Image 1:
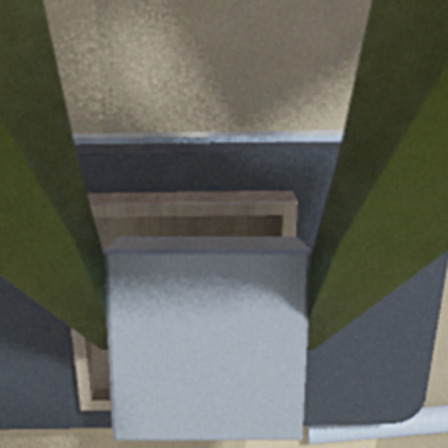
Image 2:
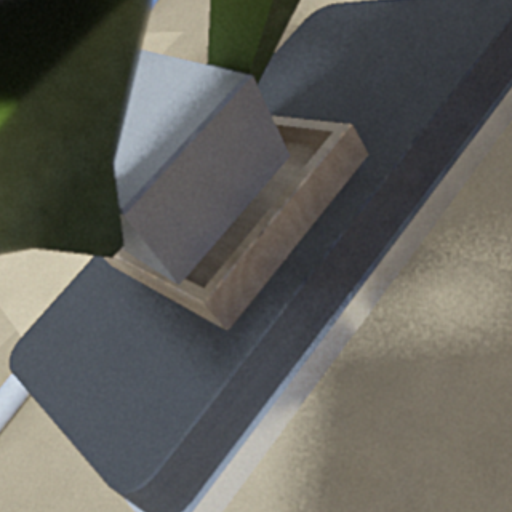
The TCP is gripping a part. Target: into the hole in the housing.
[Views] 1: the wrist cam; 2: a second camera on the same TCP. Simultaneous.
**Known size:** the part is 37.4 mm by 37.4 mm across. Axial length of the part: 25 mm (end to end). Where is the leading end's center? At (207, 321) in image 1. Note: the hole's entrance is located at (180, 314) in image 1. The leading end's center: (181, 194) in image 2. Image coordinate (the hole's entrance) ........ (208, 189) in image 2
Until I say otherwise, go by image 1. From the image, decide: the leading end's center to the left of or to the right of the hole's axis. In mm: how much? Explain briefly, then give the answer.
Leading end at (207, 321), hole at (180, 314)
Gap along the axis ≈ 4.8 mm
Pushed straight in, it lands at (207, 312)
Its miss has a component of 26.6 px to the right
Scale that way ≈ 4.36 px/mm
Offset = 26.6 / 4.36 = 6.1 mm
=> Right, 6.1 mm
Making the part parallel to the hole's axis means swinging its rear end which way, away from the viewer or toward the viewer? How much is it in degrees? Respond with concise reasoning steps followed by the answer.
Leading end at (207, 321)
20 mm back along its center line: (207, 344)
If it were straight, that would be at (208, 361)
The difference has a component of 16.9 px toward the viewer
At about 4.59 px/mm, that's 16.9 / 4.59 = 3.7 mm
Its rear end leans asin(3.7 / 20) = 11° that way, so its leading end points away from the viewer
=> Away, 11 degrees
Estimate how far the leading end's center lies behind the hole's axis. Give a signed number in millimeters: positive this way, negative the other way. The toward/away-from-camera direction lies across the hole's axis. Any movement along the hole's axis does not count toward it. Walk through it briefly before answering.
Image 1: leading end at (207, 321), hole at (180, 314)
Image 2: leading end at (181, 194), hole at (208, 189)
Let g be the gap along the axis, d the offset away from image 1's camera, and s the offset to the right in image 1
s ≈ 6.1 mm
In image 1 it looks 1.1 mm out along the axis: 0.39 g + 0.92 d - 0.05 s = 1.1
In image 2 it looks 2.8 mm out along the axis: 0.85 g + 0.5 d - 0.17 s = 2.8
Solving: g = 4.8 mm, d = -0.5 mm
=> -0.5
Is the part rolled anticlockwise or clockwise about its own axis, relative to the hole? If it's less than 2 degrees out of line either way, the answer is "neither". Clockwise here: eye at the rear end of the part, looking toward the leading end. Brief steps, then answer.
Across its leading end, its midline runs from (127, 321) to (287, 321)
Matched to the hole, that would run from (127, 322) to (287, 320)
So it's rolled about 1° clockwise
=> neither
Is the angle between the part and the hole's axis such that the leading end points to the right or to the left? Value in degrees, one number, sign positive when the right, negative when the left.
1
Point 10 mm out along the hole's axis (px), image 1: (179, 332)
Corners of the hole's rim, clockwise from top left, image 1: (71, 217), (283, 214), (275, 398), (91, 401)
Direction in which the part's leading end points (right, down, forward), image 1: [0.00, -0.31, 0.95]
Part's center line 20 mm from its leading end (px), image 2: (141, 134)
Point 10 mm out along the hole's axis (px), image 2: (185, 159)
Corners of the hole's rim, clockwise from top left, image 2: (211, 116), (333, 131), (203, 288), (102, 237)
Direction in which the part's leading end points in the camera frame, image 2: [0.44, 0.60, 0.66]
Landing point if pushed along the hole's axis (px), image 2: (192, 208)
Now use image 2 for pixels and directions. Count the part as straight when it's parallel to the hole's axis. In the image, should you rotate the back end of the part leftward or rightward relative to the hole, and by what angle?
Leftward, 4°
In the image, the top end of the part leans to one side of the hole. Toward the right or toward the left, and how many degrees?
Toward the right, 4°
